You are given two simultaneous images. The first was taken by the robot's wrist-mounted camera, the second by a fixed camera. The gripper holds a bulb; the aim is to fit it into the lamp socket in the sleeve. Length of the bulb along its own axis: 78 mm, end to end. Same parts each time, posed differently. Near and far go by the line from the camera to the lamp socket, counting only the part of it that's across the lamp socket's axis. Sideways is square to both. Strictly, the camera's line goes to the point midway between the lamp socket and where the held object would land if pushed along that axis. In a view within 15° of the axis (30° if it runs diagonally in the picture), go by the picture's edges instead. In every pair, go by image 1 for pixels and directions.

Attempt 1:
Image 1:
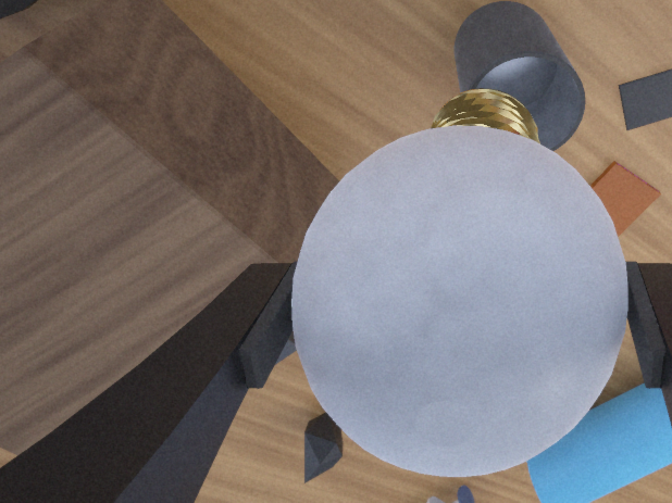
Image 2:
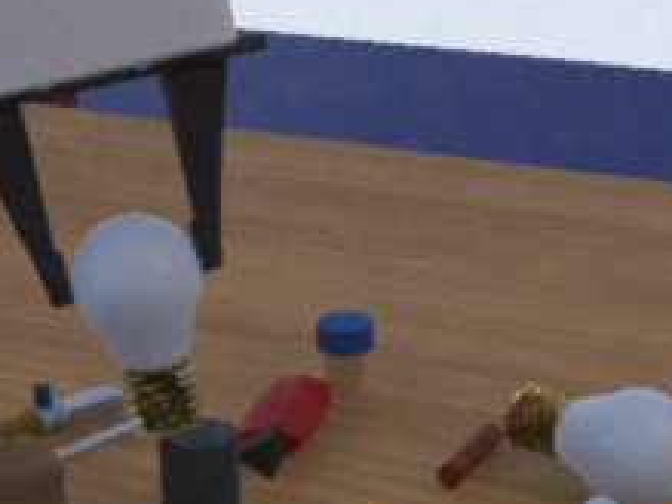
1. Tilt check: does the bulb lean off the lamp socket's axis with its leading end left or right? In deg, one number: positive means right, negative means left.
7
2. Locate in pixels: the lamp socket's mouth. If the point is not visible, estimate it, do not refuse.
[525, 109]

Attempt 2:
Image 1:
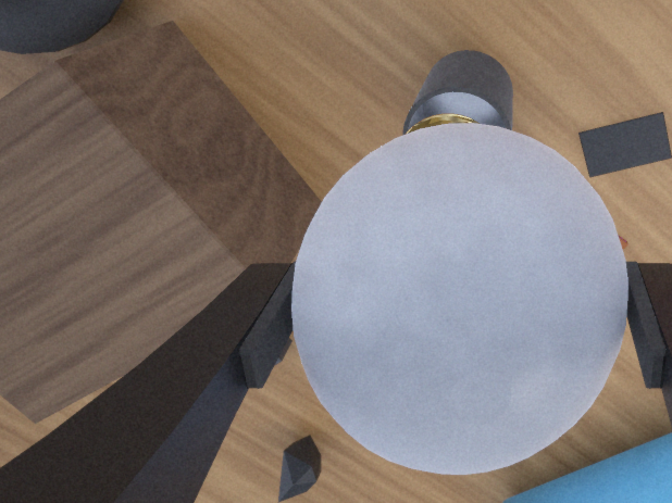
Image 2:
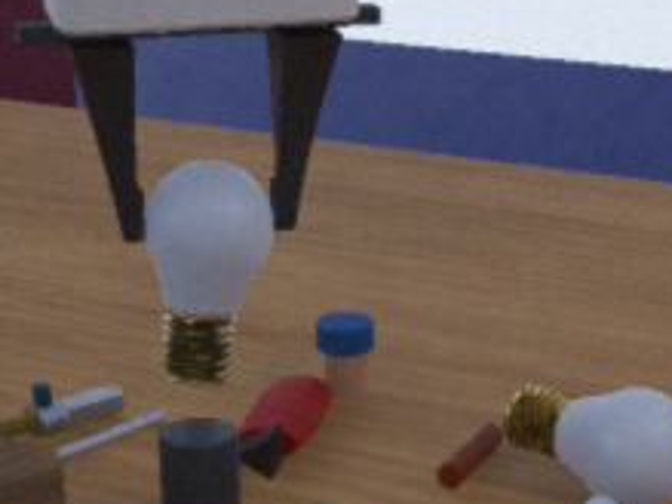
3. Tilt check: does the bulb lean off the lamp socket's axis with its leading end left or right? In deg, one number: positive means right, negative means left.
-7
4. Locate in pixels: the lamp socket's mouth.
[457, 139]

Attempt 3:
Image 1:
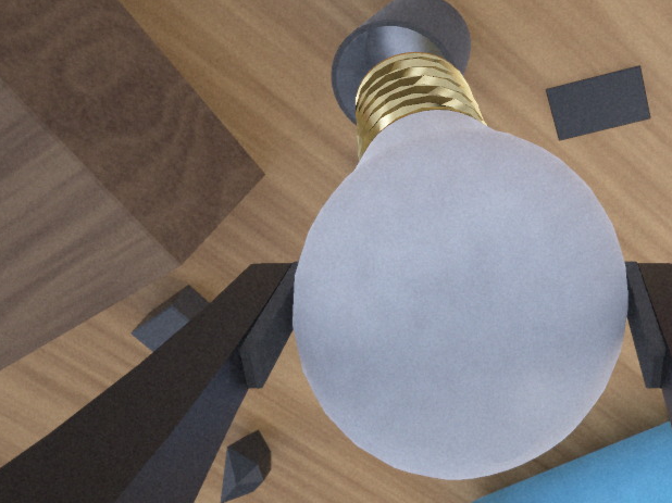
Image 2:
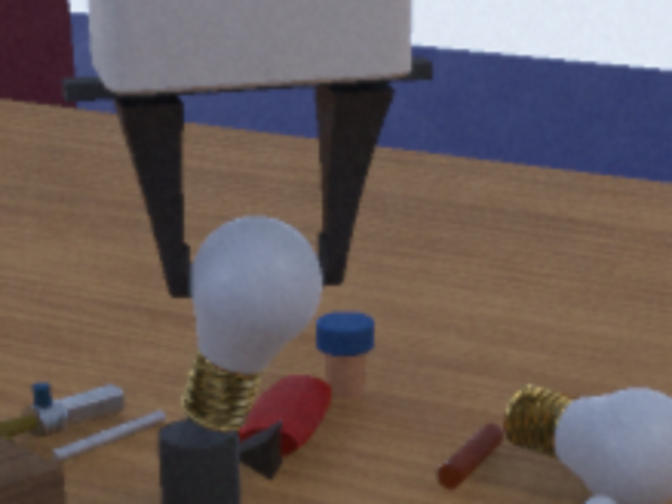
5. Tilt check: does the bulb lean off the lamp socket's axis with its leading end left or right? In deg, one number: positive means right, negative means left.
-20
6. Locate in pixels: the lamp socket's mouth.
[394, 83]

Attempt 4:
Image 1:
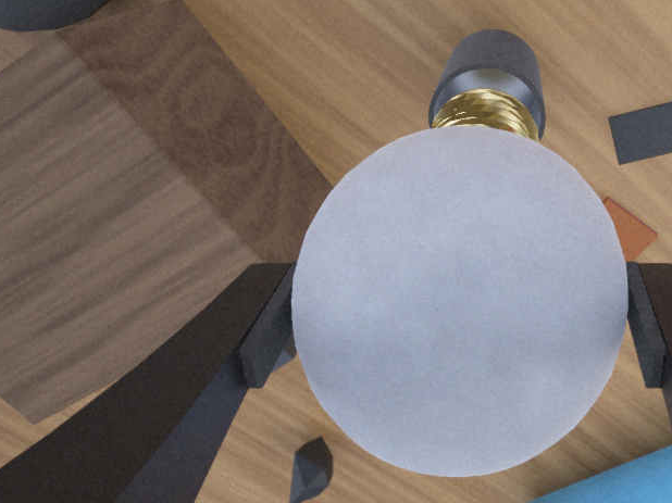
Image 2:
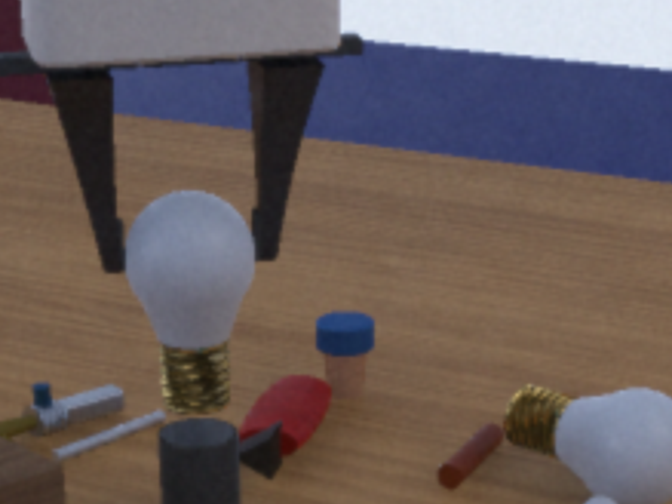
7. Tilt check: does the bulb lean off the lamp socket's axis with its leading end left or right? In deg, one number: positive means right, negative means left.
0
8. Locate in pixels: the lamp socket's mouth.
[487, 120]

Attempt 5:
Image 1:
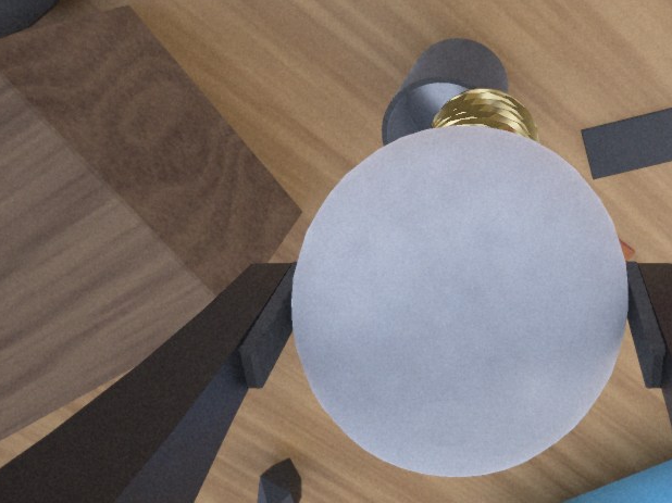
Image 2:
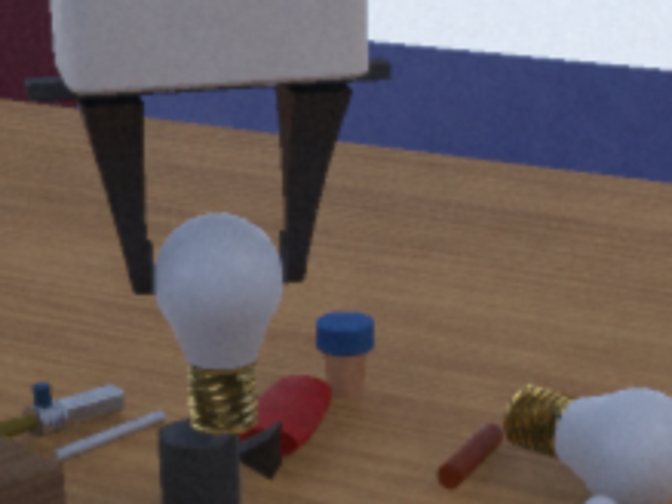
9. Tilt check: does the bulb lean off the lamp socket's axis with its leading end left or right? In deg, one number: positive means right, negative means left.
0
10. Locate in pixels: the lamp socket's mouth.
[443, 136]

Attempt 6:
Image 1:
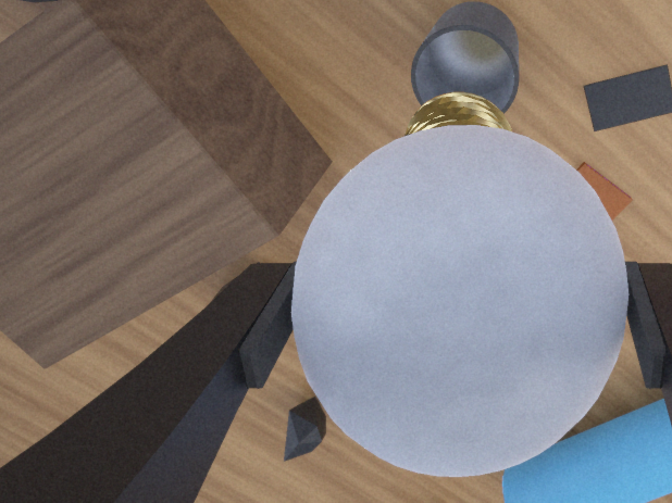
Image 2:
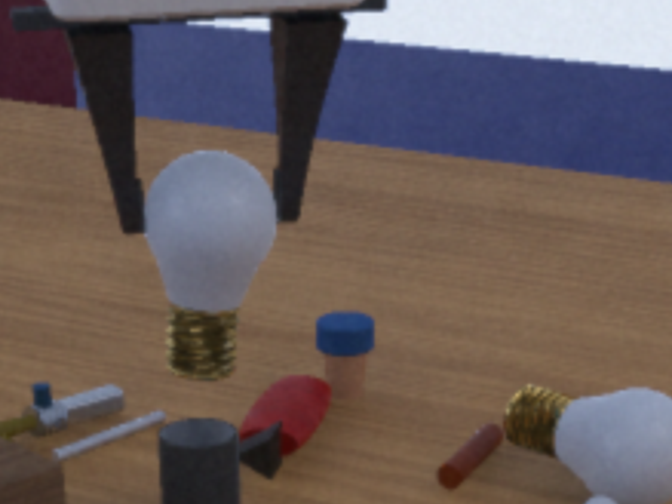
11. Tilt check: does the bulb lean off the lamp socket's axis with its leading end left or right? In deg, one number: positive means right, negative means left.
-6
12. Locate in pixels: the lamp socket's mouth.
[464, 78]
